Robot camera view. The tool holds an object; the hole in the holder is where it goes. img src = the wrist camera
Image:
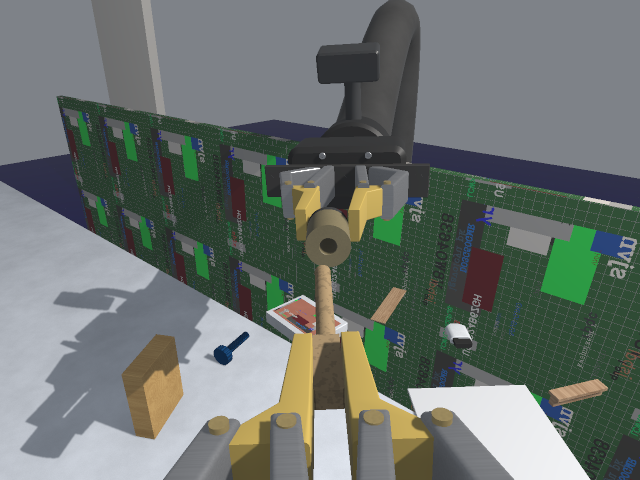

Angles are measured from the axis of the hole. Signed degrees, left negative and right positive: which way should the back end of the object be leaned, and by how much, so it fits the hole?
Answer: -2°
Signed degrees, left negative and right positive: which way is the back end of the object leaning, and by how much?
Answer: +2°
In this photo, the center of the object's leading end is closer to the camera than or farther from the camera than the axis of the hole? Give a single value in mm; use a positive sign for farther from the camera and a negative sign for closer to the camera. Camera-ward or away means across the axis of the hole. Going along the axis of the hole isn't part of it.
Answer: -0.7
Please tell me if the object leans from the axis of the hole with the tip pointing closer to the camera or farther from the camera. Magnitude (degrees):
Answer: 5° closer
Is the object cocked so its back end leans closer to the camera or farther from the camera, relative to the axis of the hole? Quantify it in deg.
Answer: 5° farther
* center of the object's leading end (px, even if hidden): (322, 271)
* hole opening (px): (328, 246)
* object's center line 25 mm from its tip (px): (324, 304)
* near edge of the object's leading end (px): (322, 265)
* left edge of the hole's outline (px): (319, 246)
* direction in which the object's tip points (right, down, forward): [-0.02, -0.48, 0.88]
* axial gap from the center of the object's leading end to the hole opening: 28.9 mm
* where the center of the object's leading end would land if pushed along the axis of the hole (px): (323, 245)
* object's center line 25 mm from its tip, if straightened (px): (321, 299)
